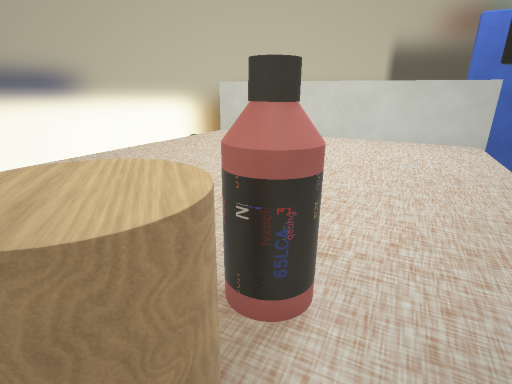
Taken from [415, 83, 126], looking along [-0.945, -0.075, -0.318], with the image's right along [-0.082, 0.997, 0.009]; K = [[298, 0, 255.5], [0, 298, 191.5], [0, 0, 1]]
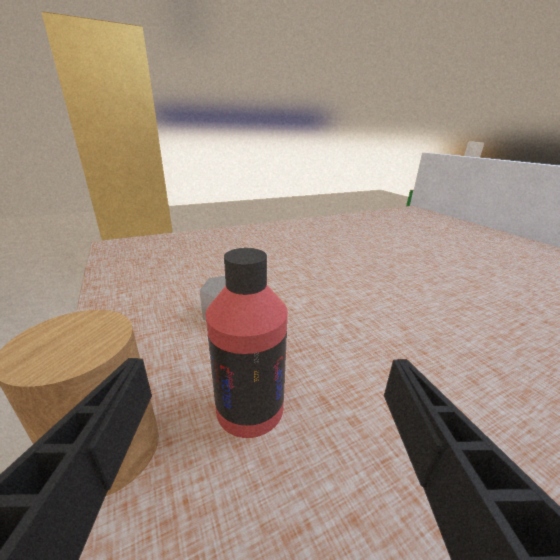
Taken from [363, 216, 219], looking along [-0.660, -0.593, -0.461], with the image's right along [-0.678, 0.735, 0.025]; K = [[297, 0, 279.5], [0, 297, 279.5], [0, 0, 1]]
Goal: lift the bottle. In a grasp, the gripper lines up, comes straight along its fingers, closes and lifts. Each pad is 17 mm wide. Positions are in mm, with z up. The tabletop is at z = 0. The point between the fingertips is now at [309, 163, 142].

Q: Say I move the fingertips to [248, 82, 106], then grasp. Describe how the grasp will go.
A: It's held firmly, and lifts cleanly.
